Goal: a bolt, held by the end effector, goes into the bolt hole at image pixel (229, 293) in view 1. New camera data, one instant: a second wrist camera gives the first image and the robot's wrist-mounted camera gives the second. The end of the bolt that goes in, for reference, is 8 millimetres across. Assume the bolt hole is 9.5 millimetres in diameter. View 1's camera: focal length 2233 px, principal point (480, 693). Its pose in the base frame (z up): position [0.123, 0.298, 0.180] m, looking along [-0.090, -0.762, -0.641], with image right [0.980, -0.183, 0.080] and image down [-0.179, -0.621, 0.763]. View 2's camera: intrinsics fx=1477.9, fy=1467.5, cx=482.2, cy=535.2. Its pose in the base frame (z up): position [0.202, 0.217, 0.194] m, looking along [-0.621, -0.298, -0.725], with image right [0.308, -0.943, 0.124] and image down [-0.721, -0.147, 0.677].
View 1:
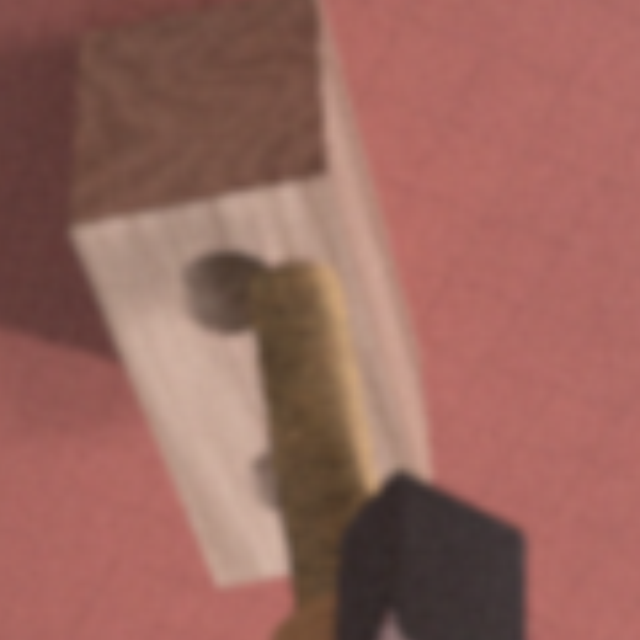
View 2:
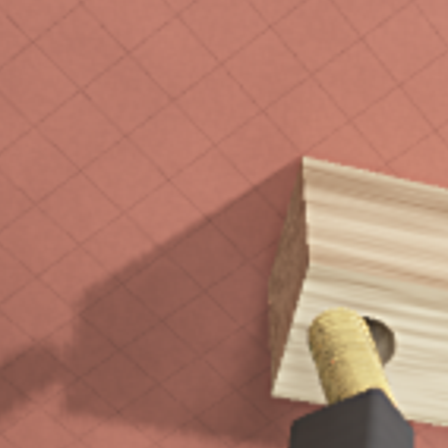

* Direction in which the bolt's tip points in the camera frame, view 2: [-0.26, -0.64, 0.72]
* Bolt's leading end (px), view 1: (293, 290)

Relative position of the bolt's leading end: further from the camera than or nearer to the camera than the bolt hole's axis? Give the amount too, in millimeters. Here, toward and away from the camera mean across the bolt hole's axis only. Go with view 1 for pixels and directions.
Nearer, 7.2 mm

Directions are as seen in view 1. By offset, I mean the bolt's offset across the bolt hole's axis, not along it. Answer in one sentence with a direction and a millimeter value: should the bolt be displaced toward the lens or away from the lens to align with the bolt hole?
It should be displaced 7.2 mm away from the lens.
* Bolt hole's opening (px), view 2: (361, 345)
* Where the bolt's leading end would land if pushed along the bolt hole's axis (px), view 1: (291, 226)
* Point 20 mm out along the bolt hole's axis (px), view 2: (372, 437)

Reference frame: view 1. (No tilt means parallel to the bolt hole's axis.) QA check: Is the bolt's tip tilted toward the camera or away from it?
The tip is tilted 6° toward the camera.
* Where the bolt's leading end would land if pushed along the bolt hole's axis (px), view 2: (333, 295)
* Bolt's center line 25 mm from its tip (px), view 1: (334, 528)
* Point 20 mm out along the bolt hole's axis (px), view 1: (231, 454)
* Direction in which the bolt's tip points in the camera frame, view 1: [-0.17, -0.82, 0.55]
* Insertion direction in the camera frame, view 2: [-0.12, -0.68, 0.73]

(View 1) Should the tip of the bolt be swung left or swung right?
It should be swung right.

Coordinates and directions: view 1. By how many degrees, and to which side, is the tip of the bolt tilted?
5° to the left
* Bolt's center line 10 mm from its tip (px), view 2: (352, 375)
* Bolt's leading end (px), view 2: (336, 332)
